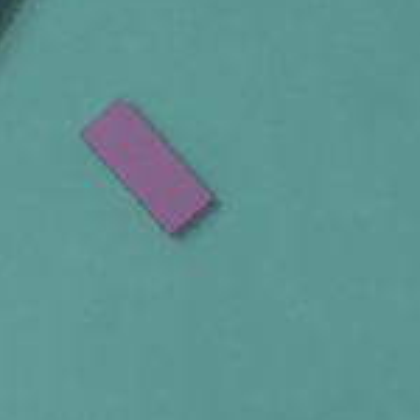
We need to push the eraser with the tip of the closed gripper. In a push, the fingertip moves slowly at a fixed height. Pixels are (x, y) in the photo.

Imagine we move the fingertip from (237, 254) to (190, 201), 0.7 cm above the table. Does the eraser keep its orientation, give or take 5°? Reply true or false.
true
